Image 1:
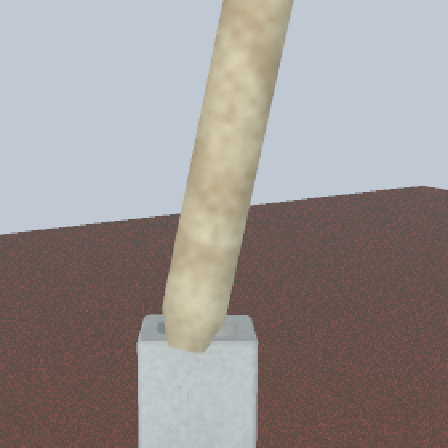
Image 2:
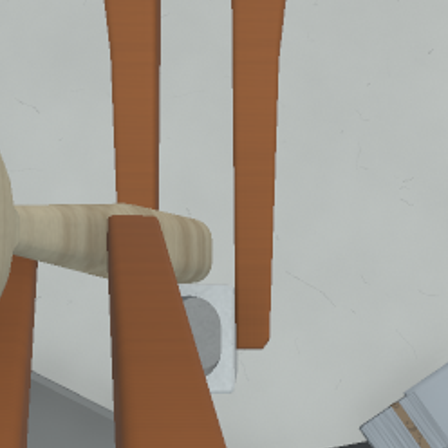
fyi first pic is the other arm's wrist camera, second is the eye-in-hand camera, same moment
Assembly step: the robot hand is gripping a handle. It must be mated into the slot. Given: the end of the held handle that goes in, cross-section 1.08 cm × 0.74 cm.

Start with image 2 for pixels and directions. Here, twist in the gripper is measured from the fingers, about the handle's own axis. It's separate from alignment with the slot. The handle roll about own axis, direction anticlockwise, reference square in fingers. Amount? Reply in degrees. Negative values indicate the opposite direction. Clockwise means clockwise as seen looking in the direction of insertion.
0

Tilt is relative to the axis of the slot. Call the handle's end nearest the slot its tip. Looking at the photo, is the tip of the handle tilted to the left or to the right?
To the right.

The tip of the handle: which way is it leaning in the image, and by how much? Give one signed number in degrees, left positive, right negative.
-12°

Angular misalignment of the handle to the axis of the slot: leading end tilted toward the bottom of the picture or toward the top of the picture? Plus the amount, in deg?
1° up

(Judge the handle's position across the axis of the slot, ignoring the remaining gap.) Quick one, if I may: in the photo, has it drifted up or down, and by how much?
Up, 15 mm
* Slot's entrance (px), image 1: (197, 326)
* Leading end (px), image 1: (186, 345)
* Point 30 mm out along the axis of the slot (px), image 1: (197, 88)
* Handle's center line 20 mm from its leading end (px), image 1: (221, 175)
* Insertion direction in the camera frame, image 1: [-0.01, 0.96, 0.26]
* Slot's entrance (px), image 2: (189, 337)
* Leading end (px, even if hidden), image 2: (196, 251)
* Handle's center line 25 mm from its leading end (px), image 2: (155, 246)
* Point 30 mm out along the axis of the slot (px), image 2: (179, 343)
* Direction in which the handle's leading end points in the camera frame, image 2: [0.32, 0.13, 0.94]
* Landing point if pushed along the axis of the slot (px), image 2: (196, 251)
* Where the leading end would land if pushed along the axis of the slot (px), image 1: (186, 350)

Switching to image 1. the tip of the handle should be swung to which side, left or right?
right

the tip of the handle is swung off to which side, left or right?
left
